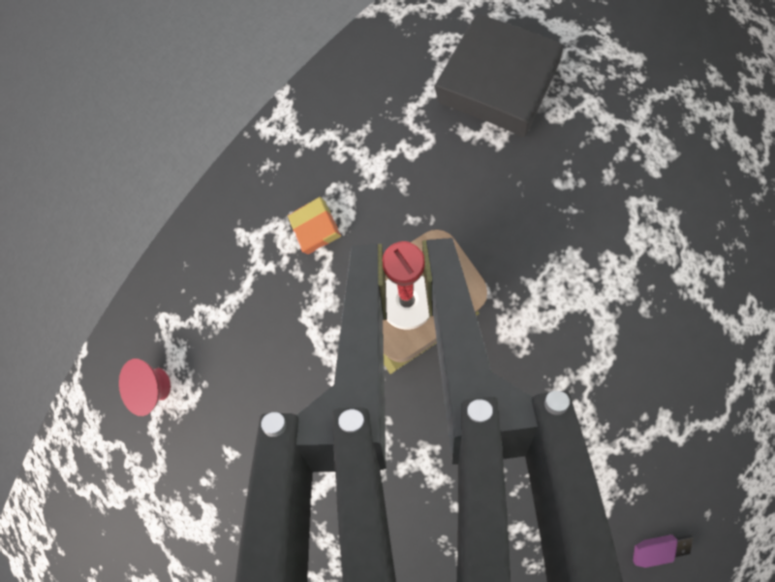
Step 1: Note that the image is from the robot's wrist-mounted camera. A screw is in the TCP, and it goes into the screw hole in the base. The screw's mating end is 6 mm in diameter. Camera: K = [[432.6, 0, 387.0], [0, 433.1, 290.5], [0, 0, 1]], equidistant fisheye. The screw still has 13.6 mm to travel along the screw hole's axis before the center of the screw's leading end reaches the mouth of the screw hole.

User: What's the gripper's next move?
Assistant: It's lined up and straight, so guide it straight in.
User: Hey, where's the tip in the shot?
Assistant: (406, 292)
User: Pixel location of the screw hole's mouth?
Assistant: (407, 299)
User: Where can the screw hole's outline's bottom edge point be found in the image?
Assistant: (407, 307)
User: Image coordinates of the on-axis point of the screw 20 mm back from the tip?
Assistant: (405, 280)
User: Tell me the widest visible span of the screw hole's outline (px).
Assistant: 17
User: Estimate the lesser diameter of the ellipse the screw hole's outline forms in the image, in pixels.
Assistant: 17
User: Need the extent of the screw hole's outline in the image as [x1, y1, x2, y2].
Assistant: [398, 290, 415, 307]
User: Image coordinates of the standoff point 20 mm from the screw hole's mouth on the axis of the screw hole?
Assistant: (406, 289)
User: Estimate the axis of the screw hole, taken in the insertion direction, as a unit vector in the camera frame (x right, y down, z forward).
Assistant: [0.06, 0.19, 0.98]
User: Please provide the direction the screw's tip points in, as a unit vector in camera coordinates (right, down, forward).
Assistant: [0.06, 0.19, 0.98]
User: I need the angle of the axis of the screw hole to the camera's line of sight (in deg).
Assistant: 10.0
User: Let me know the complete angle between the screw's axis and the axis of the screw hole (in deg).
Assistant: 0.0
